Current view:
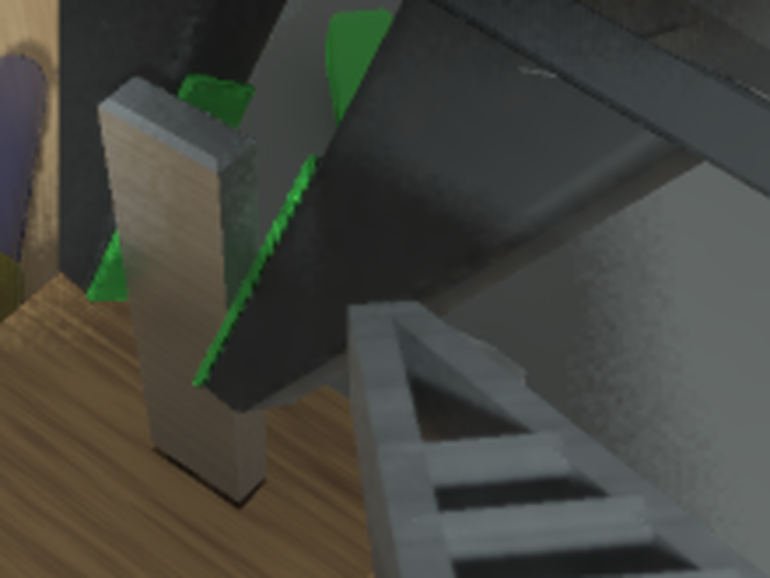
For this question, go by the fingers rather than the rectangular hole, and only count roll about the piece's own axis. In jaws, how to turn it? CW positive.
+5°
